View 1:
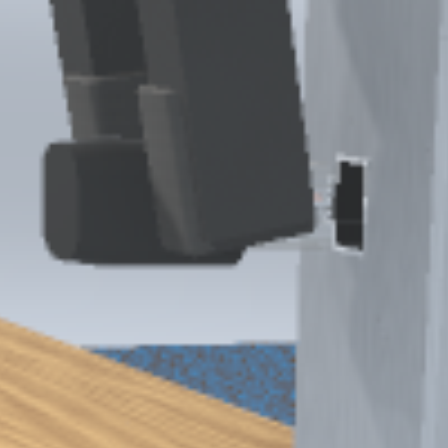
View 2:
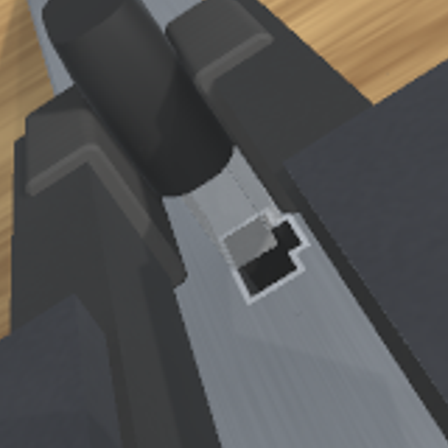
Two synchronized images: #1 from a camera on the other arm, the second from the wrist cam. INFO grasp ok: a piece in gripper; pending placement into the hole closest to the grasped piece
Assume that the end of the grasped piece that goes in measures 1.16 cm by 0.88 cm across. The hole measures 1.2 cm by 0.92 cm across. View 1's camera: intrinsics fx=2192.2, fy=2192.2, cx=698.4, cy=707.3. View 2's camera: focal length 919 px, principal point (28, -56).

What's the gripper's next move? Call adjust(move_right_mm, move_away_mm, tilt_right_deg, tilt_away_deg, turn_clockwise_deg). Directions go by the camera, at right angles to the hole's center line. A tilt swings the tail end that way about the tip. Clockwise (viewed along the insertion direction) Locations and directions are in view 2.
adjust(0.0, 0.0, -1, 0, 0)
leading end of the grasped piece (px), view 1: (323, 205)
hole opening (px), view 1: (350, 205)
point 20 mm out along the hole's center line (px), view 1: (226, 203)
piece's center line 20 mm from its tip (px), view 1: (196, 203)
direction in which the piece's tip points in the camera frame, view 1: [0.76, -0.14, 0.64]
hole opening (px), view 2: (258, 253)
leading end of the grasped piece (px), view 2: (241, 230)
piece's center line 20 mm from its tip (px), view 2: (166, 122)
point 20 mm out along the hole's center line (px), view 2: (183, 149)
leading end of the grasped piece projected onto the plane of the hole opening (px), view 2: (258, 253)
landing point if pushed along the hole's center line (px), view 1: (350, 205)
